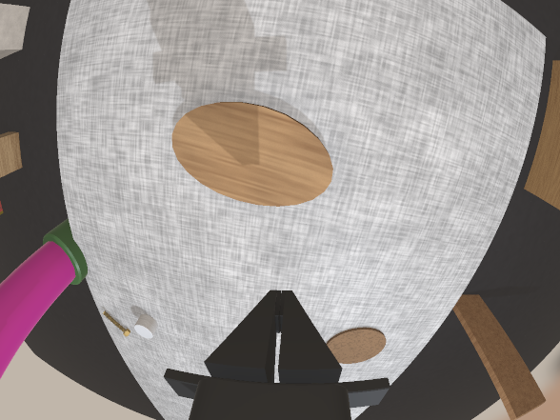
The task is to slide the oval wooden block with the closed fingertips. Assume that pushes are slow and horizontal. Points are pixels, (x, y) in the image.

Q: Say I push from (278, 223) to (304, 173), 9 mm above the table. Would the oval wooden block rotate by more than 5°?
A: Yes.
